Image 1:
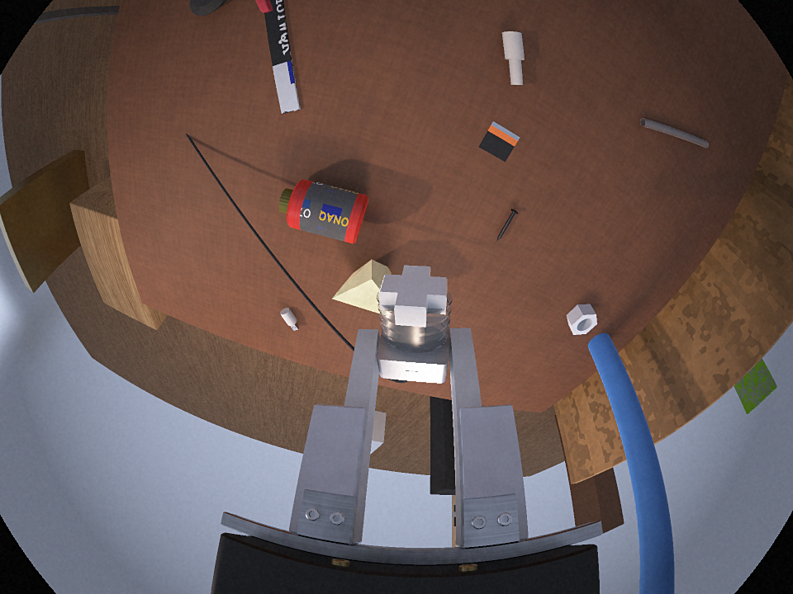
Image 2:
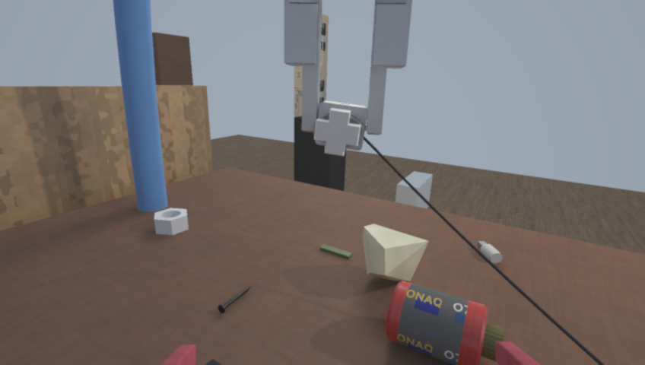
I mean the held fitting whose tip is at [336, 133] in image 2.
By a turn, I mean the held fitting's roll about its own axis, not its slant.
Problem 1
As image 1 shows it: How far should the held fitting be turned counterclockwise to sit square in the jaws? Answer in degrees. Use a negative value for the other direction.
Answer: 6
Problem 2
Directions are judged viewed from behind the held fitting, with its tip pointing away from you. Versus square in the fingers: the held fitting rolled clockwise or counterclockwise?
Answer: Counterclockwise
